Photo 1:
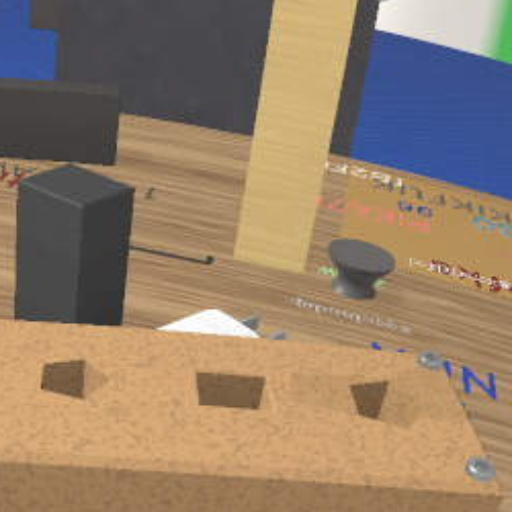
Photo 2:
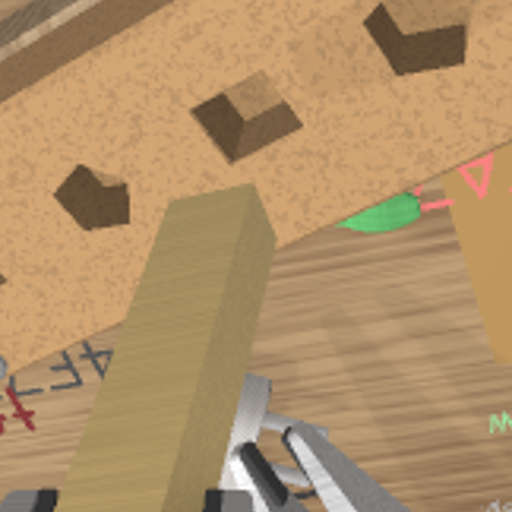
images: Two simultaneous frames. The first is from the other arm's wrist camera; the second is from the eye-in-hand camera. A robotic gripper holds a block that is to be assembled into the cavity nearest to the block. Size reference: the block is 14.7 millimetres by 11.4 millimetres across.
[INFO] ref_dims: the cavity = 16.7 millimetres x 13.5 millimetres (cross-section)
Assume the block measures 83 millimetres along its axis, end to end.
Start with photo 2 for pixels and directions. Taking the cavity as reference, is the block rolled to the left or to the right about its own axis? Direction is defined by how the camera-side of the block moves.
right

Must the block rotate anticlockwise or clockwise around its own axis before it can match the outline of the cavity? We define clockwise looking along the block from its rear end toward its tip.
anticlockwise

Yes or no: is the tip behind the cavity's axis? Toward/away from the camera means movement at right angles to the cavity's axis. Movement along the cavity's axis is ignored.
no

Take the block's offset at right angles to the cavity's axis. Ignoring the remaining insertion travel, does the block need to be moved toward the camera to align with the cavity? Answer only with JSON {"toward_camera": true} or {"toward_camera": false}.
{"toward_camera": false}

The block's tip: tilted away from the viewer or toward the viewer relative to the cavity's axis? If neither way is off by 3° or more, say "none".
none

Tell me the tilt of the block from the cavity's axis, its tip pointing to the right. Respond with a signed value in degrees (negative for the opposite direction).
0
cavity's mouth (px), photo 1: (234, 389)
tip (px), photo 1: (270, 256)
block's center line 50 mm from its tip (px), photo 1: (312, 27)
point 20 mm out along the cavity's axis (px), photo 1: (248, 315)
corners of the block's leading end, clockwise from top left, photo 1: (240, 238), (306, 253), (302, 275), (232, 260)
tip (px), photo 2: (224, 219)
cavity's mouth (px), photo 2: (247, 119)
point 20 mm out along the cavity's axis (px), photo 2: (228, 178)
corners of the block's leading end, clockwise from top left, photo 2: (169, 199), (253, 181), (277, 237), (195, 255)
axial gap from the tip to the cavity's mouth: 34.7 mm
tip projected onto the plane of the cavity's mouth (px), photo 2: (256, 111)
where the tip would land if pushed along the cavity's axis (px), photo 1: (244, 389)
